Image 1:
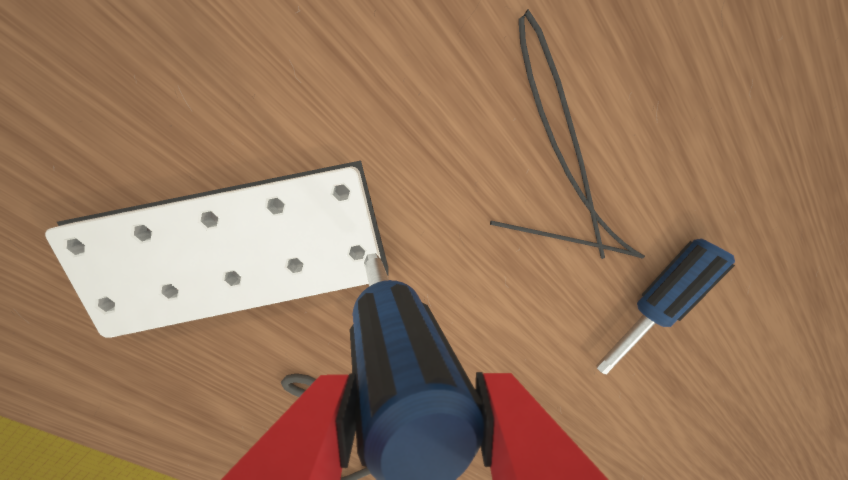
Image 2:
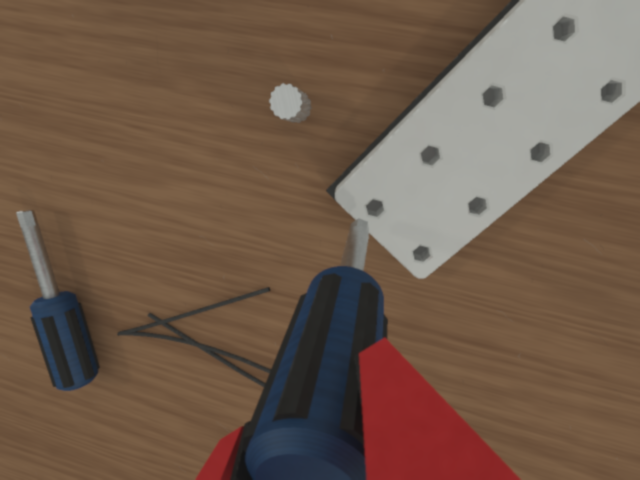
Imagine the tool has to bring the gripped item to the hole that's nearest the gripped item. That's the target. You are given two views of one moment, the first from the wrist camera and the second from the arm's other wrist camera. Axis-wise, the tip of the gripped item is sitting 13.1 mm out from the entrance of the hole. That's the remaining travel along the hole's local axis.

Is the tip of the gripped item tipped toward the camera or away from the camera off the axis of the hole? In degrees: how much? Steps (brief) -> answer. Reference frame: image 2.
Tip at [360, 226]
50 mm back along its center line: [349, 280]
If it were straight, that would be at [365, 269]
The difference has a component of 9.1 px away from the camera
At about 2.48 px/mm, that's 9.1 / 2.48 = 3.7 mm
Its back end leans asin(3.7 / 50) = 4° that way, so its tip points toward the camera
Final answer: 4° toward

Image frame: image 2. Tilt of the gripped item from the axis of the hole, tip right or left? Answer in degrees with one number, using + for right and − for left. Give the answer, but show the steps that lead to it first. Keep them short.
Tip at [360, 226]
50 mm back along its center line: [349, 280]
If it were straight, that would be at [365, 269]
The difference has a component of 18.3 px left
At about 2.73 px/mm, that's 18.3 / 2.73 = 6.7 mm
Its back end leans asin(6.7 / 50) = 8° that way, so its tip points right
Final answer: 8

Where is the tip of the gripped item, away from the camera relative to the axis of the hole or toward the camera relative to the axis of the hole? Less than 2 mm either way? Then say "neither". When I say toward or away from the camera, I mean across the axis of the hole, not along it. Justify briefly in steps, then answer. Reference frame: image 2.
Image 2: tip at [360, 226], hole at [375, 208]
Image 1: tip at [372, 260], hole at [356, 253]
Let g be the gap along the axis, d the offset away from image 2's camera, and s the offset to the right in image 2
s ≈ -9.0 mm
In image 2 it looks 6.4 mm out along the axis: 0.27 g + 0.96 d + 0.08 s = 6.4
In image 1 it looks 1.3 mm out along the axis: 0.34 g - 0.94 d - 0.05 s = 1.3
Solving: g = 12.9 mm, d = 3.8 mm
Final answer: Away
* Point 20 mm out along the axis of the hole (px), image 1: [353, 265]
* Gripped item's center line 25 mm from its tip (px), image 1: [377, 276]
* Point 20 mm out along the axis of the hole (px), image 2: [378, 219]
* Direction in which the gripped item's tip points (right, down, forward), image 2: [0.17, -0.44, 0.88]
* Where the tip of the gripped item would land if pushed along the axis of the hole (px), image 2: [359, 218]
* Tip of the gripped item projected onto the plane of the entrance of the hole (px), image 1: [373, 252]

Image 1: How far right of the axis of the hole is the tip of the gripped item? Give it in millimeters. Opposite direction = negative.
9.4

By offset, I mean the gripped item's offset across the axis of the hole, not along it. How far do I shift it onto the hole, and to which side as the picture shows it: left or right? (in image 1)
9.4 mm to the left
